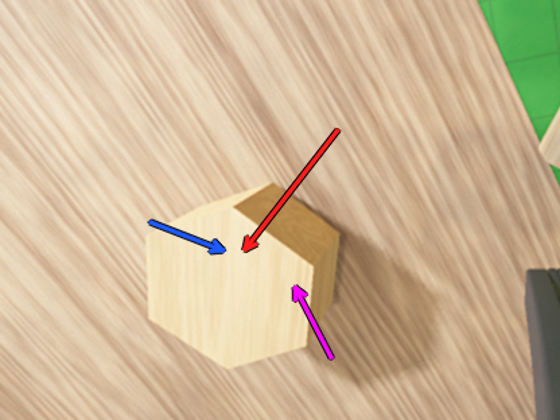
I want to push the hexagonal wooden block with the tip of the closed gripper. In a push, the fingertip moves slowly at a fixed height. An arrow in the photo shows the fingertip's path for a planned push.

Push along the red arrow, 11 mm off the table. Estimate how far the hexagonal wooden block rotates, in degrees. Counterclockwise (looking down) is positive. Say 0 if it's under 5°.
28
